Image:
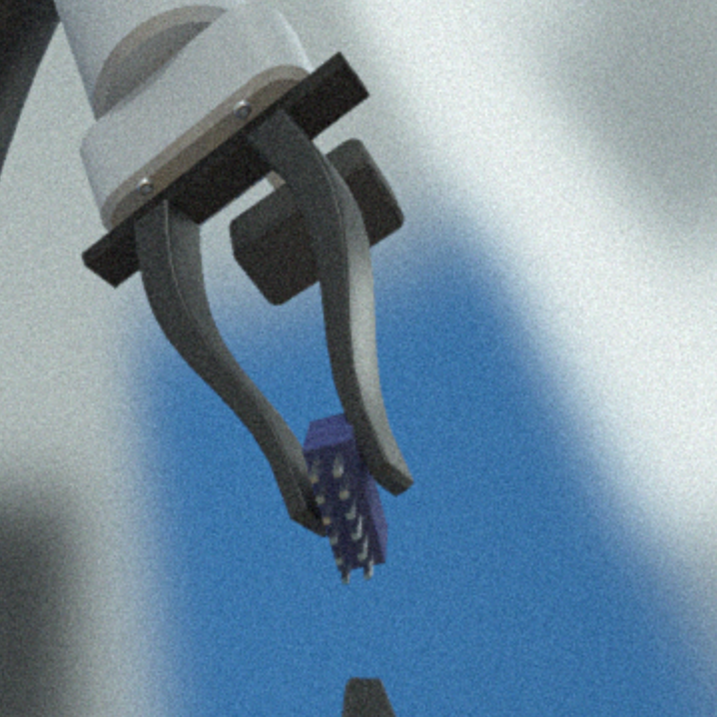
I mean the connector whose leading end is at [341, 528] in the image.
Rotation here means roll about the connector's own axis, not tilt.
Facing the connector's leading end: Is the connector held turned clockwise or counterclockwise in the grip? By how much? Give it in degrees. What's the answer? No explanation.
clockwise, 18.3°
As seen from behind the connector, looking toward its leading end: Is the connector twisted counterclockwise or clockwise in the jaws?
counterclockwise
